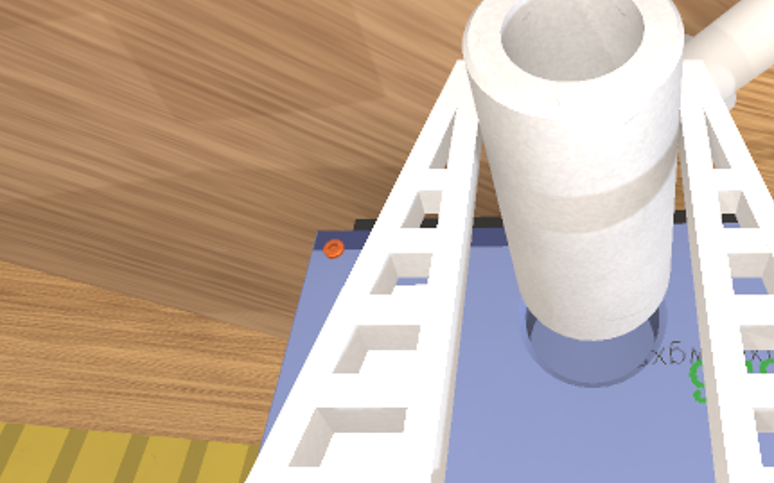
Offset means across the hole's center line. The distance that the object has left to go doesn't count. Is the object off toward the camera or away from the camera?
toward the camera
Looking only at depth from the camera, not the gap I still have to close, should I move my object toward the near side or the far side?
Toward the far side.
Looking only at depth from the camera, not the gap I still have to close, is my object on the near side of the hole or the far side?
It's on the near side.
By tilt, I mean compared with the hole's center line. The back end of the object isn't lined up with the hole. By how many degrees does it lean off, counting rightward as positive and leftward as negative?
-2°
